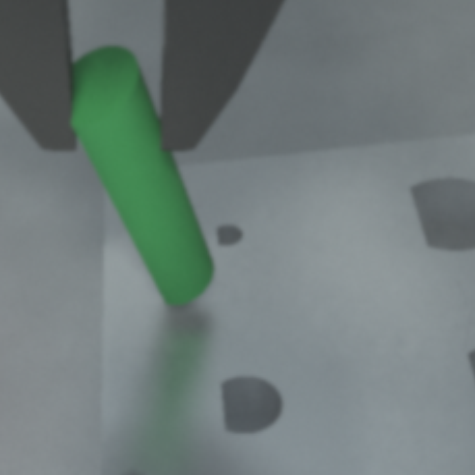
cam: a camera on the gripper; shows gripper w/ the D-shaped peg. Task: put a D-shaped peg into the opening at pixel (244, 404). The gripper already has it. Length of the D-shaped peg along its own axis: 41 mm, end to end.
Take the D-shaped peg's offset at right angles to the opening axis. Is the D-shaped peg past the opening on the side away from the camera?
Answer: Yes
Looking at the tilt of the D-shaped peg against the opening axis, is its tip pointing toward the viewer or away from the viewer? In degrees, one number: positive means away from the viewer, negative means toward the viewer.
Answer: 13
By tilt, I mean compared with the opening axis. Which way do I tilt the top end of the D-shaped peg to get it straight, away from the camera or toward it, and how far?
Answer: Away from the camera, 13 degrees
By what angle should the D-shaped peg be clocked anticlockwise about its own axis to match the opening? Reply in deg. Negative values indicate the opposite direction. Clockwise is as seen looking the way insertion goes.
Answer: 1
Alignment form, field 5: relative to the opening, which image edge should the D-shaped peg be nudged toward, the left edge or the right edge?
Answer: Right edge
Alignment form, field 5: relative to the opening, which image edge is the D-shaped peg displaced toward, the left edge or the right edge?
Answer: Left edge
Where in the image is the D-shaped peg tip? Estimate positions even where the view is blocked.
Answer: (181, 275)
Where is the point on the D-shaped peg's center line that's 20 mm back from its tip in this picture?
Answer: (146, 198)
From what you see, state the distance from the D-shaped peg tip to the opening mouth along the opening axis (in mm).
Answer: 5.0
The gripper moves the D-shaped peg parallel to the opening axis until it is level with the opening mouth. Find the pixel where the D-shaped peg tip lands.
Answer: (183, 296)
